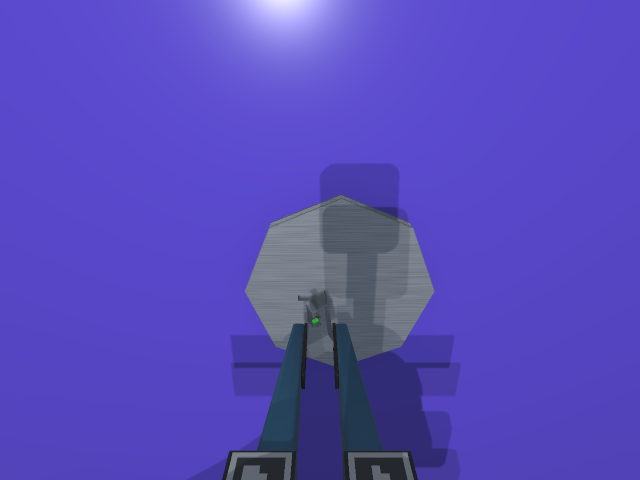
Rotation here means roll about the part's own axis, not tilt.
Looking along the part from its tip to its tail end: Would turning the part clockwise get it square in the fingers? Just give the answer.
No
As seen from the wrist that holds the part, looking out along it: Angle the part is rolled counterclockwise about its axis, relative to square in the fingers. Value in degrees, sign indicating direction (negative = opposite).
+31.3
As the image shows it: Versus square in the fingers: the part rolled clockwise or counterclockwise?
Counterclockwise
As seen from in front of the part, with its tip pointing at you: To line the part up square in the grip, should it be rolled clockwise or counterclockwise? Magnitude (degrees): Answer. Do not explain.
31.3 degrees counterclockwise
